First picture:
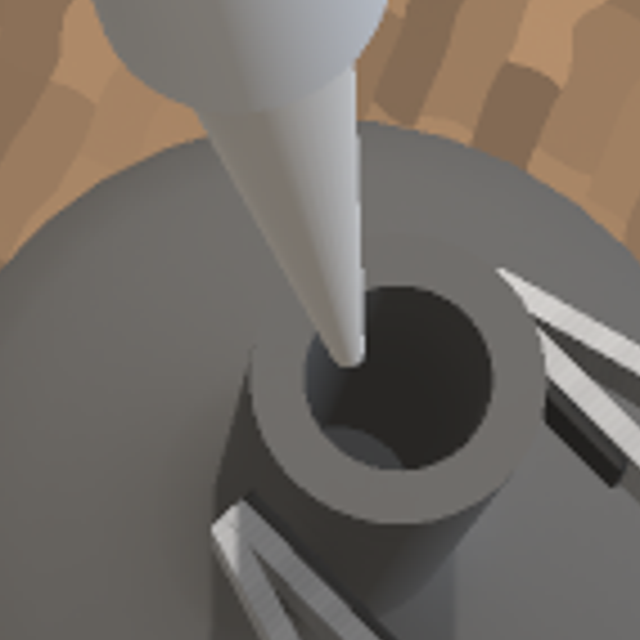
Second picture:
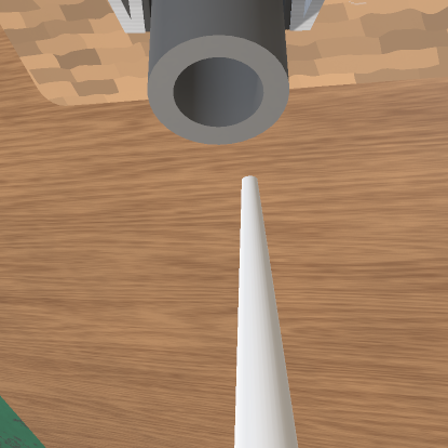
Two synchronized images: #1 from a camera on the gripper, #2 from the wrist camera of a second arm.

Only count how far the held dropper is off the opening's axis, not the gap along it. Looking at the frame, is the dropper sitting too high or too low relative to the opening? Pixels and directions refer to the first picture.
Too low
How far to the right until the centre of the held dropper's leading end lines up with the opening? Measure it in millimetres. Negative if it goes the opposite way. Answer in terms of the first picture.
3.8
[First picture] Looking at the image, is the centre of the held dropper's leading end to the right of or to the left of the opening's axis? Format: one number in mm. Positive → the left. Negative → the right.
3.8
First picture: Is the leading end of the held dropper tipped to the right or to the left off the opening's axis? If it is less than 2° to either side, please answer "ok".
right
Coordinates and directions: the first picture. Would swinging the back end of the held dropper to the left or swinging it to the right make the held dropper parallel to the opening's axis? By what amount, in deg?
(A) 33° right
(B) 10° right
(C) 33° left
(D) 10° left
B
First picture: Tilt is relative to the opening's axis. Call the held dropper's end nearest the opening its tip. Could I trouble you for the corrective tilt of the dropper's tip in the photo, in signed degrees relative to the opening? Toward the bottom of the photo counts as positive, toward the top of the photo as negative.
-8°
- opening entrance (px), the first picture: (398, 378)
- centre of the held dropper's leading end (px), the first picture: (347, 351)
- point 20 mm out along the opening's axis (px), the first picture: (435, 304)
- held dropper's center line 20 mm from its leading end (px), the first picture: (309, 215)
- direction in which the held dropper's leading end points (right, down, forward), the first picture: [0.16, 0.25, 0.96]
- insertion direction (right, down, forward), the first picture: [-0.01, 0.11, 0.99]
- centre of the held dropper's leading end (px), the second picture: (249, 179)
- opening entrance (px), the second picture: (218, 93)
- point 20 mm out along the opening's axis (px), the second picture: (220, 225)
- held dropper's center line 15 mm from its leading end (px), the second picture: (257, 304)
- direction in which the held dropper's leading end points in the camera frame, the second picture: [-0.04, -0.93, 0.35]
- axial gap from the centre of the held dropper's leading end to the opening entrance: 11.9 mm
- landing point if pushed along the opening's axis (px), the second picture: (246, 105)
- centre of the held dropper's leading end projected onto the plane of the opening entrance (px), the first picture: (331, 392)
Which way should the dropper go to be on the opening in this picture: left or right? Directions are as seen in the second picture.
left
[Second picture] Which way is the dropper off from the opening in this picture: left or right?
right
